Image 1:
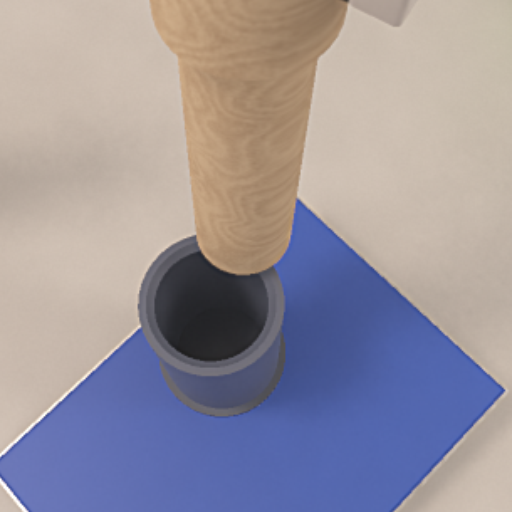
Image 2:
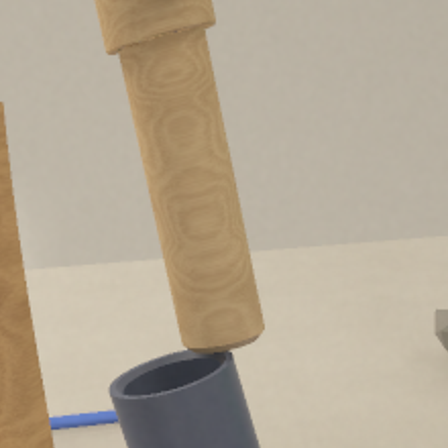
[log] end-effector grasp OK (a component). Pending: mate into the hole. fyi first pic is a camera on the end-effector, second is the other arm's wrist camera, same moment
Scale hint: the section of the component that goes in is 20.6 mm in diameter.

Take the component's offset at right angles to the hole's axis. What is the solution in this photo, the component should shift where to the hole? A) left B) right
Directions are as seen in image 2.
A
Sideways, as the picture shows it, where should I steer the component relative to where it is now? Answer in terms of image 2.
Further left
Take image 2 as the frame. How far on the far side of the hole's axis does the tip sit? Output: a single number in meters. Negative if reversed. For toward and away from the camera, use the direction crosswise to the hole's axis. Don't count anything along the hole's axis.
+0.007
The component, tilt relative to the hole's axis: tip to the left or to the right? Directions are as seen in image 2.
left
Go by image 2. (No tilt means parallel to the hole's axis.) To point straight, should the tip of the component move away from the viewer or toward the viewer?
away
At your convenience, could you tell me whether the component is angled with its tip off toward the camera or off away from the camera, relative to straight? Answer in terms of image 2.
Toward
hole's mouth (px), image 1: (210, 302)
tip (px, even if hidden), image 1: (243, 234)
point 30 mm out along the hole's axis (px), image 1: (201, 261)
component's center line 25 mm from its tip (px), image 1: (244, 180)
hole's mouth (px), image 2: (169, 372)
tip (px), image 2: (224, 343)
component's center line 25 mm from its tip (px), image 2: (204, 247)
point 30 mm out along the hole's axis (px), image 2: (134, 258)
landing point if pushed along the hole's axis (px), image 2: (225, 346)
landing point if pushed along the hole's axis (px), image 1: (243, 235)
